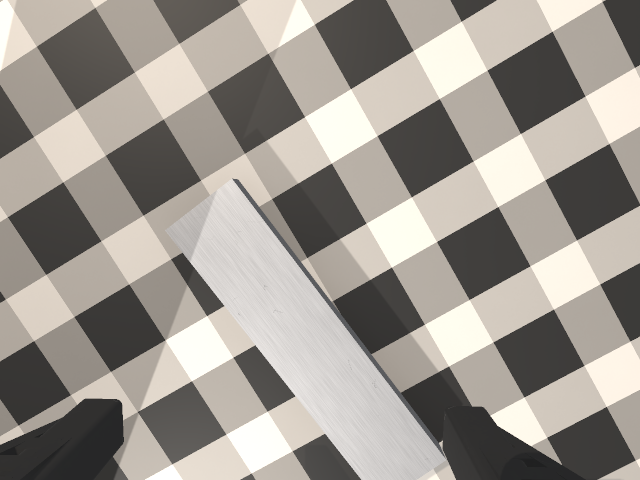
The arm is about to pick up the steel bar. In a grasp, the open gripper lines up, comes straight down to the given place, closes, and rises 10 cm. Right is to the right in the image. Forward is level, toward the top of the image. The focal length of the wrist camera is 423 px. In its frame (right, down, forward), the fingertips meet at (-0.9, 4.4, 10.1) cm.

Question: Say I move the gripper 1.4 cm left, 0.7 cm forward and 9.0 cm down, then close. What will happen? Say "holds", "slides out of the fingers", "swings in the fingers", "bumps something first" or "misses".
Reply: swings in the fingers
